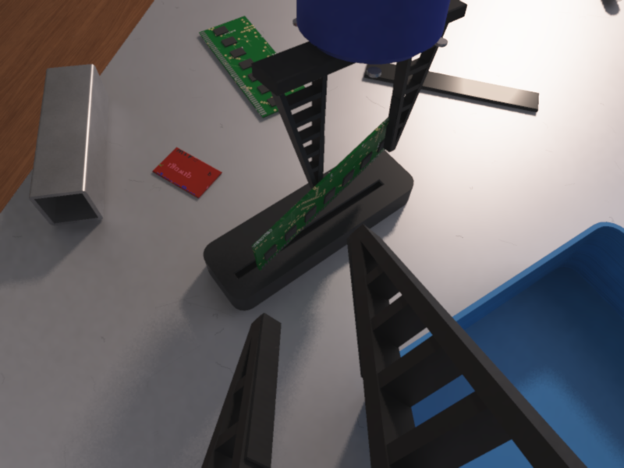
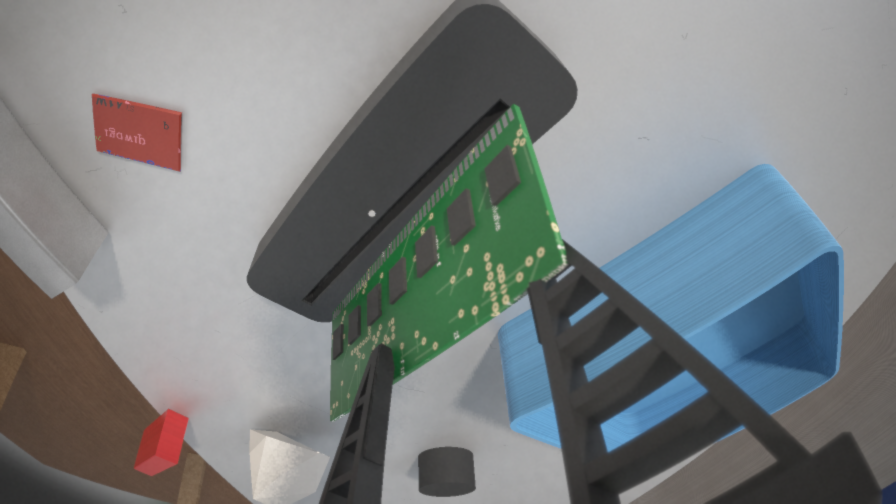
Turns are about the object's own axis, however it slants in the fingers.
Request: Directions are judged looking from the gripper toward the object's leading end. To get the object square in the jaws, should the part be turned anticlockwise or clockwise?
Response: clockwise
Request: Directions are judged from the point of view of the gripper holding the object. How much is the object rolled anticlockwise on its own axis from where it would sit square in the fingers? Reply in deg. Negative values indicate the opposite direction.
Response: 11
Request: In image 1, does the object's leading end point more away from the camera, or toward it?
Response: away
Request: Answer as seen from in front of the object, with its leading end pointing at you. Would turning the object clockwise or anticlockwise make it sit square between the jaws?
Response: anticlockwise
